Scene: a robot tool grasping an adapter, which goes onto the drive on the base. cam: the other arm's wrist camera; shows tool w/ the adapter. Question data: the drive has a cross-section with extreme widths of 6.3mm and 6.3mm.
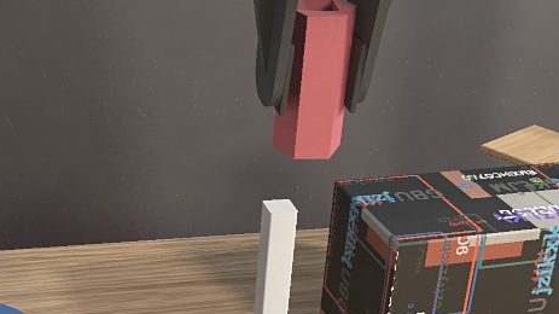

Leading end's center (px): x=306, y=145
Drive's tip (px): x=280, y=206
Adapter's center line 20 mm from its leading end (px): x=314, y=64
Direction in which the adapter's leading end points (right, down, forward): [-0.05, 0.87, 0.50]
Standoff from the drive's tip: 10.9 mm
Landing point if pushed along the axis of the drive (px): x=301, y=189
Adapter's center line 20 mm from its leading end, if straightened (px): x=314, y=61
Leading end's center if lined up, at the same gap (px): x=284, y=160

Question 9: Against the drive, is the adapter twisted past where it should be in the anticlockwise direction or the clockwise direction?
clockwise

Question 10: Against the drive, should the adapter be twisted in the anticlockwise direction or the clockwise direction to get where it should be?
anticlockwise

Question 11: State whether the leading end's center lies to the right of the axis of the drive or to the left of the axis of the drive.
Right

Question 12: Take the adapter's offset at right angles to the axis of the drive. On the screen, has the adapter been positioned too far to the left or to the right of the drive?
It has been positioned too far to the right.

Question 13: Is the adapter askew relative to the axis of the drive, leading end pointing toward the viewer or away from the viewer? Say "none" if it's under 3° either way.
Away

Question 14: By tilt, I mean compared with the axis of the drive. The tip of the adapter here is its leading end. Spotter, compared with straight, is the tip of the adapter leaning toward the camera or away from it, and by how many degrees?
Away from the camera, 5°

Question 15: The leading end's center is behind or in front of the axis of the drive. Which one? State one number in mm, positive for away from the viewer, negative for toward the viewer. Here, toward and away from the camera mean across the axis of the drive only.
+10.0
